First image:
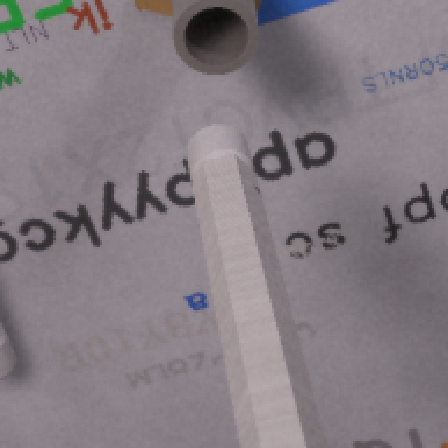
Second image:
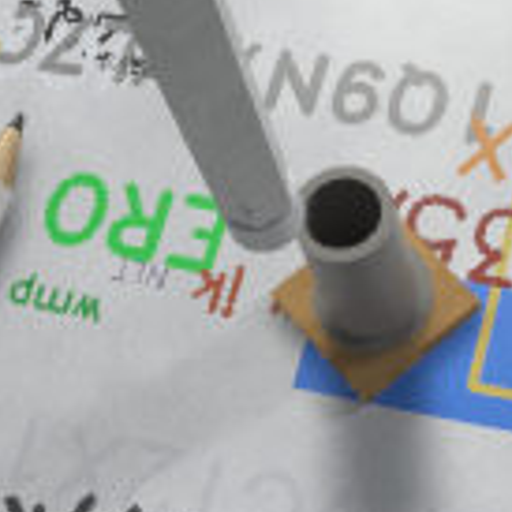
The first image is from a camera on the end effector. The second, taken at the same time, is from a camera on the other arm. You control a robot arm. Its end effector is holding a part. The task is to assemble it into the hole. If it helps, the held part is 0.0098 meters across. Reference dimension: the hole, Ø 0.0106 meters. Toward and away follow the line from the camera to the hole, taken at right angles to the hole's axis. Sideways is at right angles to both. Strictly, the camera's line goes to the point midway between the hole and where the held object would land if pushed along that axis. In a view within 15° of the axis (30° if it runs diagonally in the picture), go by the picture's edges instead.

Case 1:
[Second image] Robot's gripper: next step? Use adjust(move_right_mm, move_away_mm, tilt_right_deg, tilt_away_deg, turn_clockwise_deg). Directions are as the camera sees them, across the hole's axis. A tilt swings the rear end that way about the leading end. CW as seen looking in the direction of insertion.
adjust(9.3, 5.6, -1, 5, 0)
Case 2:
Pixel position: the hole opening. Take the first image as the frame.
x=216, y=36
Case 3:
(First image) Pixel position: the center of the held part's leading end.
x=216, y=147
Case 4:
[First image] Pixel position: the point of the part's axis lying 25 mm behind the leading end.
x=238, y=244
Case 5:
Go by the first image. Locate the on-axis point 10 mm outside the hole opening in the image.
x=219, y=64
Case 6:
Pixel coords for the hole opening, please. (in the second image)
x=342, y=213
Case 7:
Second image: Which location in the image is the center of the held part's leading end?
x=266, y=218
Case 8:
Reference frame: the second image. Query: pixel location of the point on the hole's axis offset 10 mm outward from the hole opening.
x=329, y=179
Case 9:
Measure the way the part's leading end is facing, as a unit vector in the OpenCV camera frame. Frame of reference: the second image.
[-0.04, 0.40, 0.91]
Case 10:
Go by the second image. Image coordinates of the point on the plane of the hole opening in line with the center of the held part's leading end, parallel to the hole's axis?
x=293, y=275
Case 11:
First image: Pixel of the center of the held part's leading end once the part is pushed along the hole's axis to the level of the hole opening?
x=212, y=94
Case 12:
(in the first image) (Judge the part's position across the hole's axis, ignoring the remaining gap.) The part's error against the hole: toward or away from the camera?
Away
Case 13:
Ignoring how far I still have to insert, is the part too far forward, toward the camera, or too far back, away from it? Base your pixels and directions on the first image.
It's too far back.
